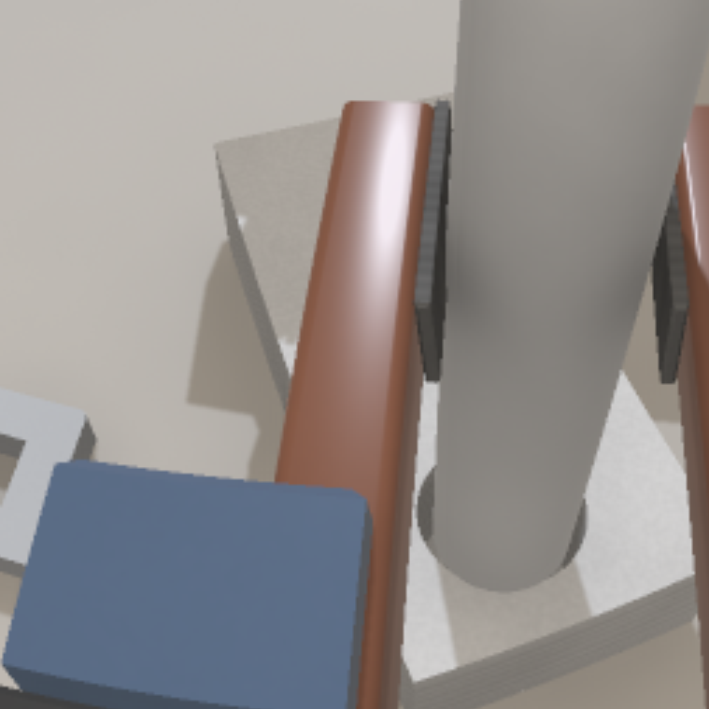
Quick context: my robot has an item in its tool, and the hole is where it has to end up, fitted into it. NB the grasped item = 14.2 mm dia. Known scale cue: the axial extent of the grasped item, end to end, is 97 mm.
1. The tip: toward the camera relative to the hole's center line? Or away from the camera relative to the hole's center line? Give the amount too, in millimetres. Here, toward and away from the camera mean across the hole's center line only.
Toward, 3.2 mm

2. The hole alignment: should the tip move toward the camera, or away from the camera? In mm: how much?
Away, 3.2 mm

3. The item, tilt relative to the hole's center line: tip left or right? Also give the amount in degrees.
0 deg

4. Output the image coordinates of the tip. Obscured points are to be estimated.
(501, 531)

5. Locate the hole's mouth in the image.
(502, 512)

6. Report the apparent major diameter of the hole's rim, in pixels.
171 px

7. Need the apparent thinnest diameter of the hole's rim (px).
147 px

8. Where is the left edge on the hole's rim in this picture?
(418, 495)

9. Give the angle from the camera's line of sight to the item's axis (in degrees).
23 deg

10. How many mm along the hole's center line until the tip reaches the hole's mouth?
2.1 mm

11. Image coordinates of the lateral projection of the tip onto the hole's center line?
(503, 504)

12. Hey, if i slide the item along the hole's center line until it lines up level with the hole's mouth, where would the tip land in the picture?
(500, 538)

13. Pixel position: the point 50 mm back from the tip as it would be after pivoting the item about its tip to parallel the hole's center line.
(554, 243)

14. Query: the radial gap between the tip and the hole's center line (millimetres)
3.2 mm
